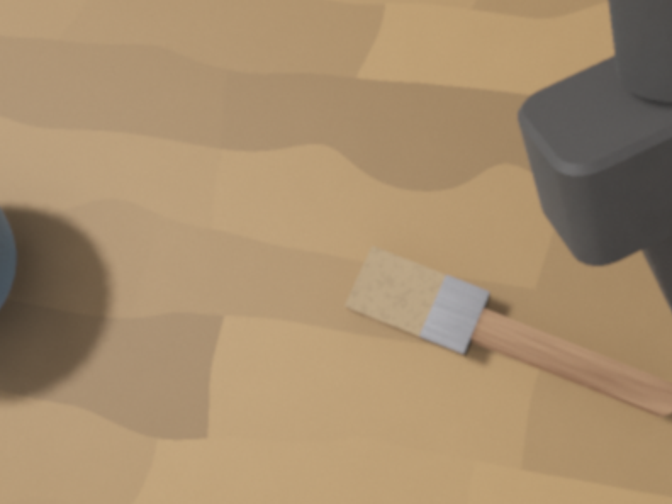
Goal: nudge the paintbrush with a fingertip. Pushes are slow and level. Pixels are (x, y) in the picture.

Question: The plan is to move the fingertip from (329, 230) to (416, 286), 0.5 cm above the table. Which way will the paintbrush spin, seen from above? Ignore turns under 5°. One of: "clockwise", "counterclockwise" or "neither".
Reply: neither

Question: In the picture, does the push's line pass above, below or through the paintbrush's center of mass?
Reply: Through it

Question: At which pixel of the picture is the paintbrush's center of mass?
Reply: (489, 330)

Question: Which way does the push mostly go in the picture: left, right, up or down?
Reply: right
